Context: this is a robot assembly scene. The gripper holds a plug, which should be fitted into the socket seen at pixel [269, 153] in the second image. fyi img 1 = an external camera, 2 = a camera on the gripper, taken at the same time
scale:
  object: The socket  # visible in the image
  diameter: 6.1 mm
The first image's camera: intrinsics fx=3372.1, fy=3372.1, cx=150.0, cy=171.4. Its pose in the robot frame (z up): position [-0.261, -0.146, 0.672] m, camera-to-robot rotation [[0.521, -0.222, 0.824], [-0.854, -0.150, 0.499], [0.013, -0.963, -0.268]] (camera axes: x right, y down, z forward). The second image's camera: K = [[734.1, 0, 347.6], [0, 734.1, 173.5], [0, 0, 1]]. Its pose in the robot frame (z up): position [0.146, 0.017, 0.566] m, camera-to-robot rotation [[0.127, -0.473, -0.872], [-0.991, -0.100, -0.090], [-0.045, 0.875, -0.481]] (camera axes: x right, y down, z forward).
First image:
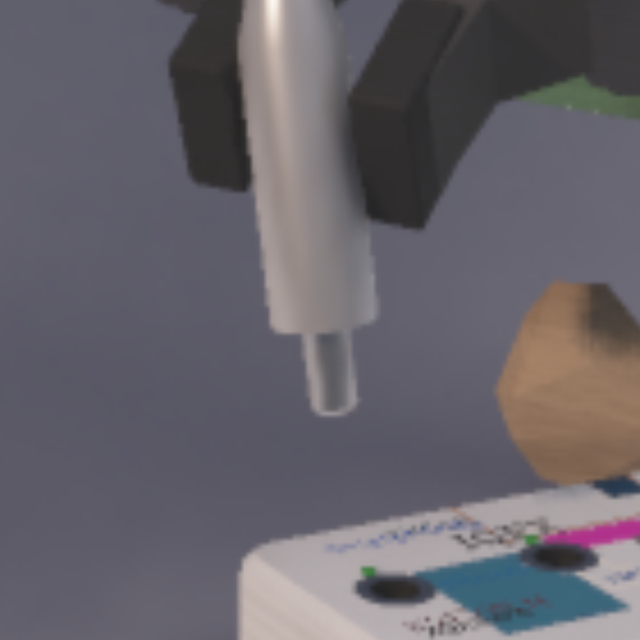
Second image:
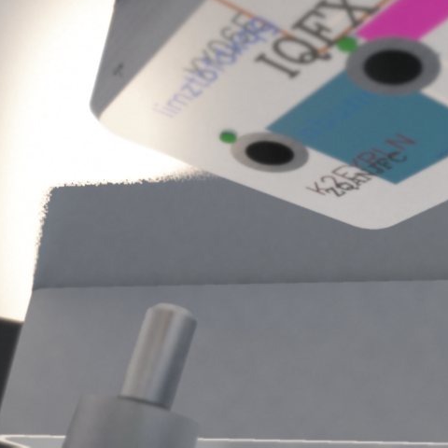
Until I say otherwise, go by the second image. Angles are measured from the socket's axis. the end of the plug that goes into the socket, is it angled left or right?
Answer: right
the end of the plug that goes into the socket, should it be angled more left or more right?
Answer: left
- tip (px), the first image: [335, 410]
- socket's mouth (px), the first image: [395, 590]
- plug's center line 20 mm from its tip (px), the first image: [315, 244]
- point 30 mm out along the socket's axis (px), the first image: [403, 345]
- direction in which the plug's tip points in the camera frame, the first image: [0.12, 0.97, 0.20]
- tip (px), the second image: [174, 310]
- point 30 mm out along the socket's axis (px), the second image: [241, 403]
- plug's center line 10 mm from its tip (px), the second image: [144, 402]
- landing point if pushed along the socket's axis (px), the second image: [201, 147]
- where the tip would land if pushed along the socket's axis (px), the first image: [330, 576]
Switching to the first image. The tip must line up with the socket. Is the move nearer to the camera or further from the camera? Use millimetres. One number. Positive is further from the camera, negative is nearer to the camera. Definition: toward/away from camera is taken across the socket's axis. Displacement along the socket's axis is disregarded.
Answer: -3
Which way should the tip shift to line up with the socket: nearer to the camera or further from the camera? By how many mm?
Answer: 3 mm nearer
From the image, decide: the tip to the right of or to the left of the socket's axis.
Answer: left
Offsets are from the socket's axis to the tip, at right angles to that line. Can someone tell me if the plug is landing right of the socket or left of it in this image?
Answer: It's landing left of it.
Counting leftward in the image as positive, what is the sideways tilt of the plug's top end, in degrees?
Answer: 8°
